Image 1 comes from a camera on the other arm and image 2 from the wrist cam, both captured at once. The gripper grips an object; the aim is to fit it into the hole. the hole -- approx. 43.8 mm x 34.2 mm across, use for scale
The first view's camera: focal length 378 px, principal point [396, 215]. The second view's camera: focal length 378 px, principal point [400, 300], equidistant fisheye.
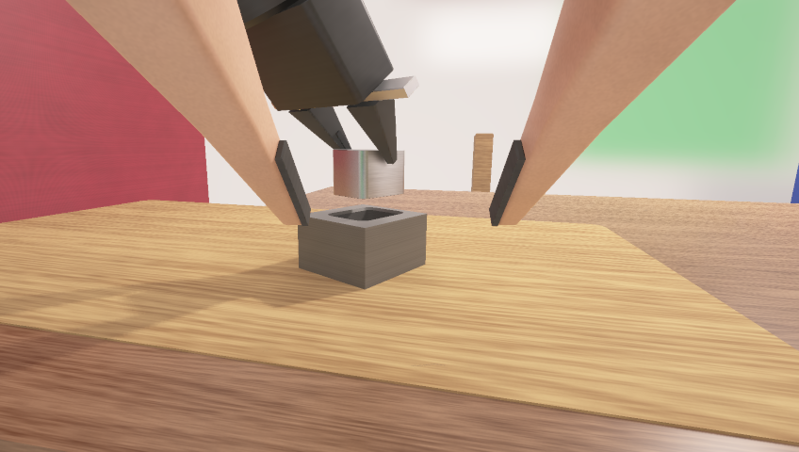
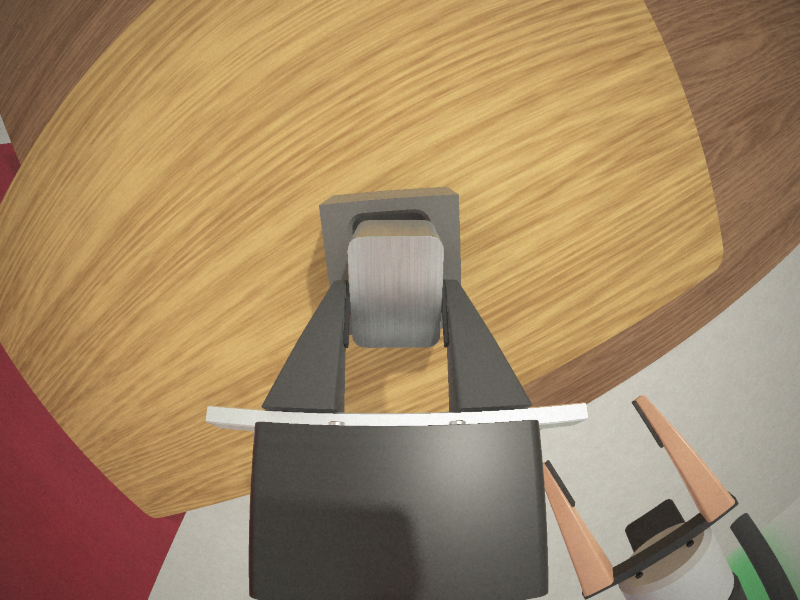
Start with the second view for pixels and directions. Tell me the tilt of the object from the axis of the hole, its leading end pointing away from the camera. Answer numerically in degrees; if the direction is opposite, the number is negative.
0

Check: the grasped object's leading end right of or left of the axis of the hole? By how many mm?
1.8 mm right

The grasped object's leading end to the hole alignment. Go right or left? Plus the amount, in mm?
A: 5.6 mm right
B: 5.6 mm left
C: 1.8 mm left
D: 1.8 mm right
C

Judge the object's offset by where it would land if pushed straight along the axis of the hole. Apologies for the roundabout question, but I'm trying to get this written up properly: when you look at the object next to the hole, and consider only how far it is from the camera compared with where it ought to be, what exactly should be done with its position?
Move it farther from the camera

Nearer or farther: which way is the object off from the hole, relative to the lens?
Nearer

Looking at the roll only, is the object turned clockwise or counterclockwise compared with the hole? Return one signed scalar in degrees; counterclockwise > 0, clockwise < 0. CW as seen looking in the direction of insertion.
-4

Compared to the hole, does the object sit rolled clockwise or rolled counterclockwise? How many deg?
4° clockwise
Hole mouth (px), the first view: [366, 213]
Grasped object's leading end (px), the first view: [369, 194]
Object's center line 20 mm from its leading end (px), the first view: [369, 165]
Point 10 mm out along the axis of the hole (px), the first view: [366, 199]
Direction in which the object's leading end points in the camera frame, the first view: [-0.01, 0.98, 0.19]
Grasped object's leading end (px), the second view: [395, 268]
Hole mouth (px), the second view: [392, 261]
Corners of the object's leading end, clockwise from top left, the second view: [355, 220], [435, 219], [432, 313], [359, 314]
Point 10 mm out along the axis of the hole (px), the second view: [391, 268]
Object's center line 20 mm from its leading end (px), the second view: [395, 285]
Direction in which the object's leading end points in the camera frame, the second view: [-0.01, -0.39, 0.92]
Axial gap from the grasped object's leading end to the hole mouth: 14.0 mm
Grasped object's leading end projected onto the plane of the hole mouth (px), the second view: [395, 259]
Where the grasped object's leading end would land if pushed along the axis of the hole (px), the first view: [369, 213]

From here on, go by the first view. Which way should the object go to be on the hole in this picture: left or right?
left

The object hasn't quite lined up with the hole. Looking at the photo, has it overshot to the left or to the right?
It has overshot to the right.
